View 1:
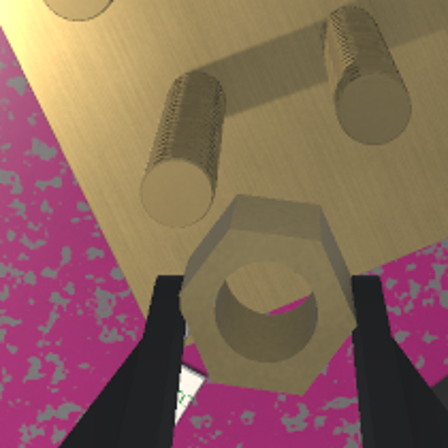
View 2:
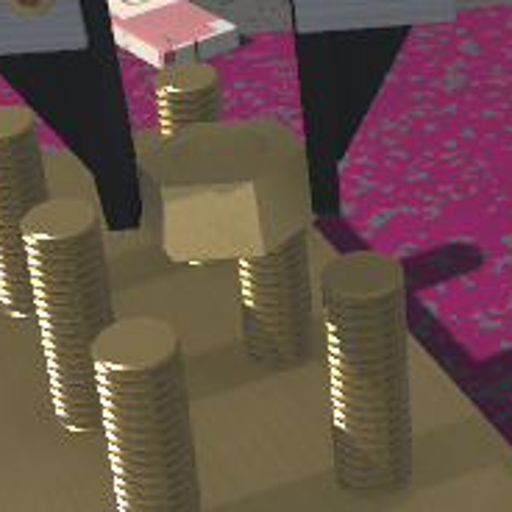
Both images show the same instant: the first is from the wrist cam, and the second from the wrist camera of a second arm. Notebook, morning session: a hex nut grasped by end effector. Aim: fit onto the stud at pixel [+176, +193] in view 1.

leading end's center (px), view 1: [270, 268]
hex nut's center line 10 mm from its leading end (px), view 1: [266, 311]
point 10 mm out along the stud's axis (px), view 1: [169, 230]
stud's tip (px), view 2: [134, 341]
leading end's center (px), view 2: [232, 224]
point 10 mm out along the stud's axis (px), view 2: [125, 278]
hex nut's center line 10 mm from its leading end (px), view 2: [220, 152]
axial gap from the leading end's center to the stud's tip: 17.7 mm
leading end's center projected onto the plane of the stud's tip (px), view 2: [244, 338]
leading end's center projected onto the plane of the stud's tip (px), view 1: [269, 199]
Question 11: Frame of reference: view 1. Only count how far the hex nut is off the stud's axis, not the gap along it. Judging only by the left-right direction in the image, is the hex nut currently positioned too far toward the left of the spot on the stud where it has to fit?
No
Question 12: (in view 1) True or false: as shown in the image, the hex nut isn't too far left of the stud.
True
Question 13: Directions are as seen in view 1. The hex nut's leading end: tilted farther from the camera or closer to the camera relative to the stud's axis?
farther
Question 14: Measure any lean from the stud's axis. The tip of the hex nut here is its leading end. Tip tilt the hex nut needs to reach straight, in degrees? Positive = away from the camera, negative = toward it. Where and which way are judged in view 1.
-5°
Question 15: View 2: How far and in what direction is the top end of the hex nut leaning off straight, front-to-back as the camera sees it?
6° away from the camera
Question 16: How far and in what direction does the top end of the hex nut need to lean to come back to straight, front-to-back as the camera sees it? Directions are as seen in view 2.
6° toward the camera
